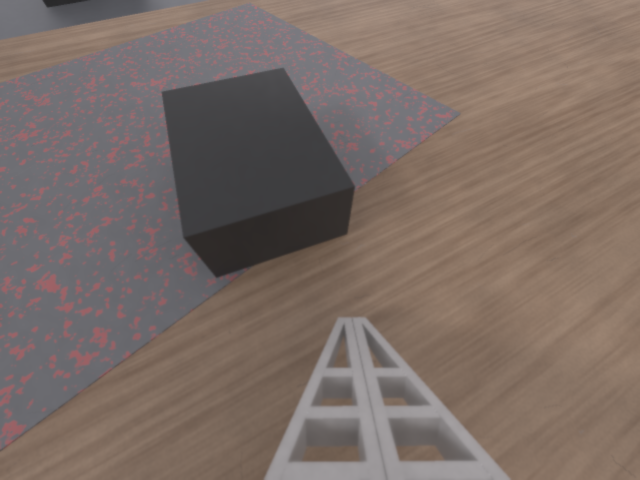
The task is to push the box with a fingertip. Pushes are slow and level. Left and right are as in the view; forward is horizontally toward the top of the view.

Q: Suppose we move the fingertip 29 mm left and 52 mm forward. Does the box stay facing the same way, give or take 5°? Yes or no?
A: Yes
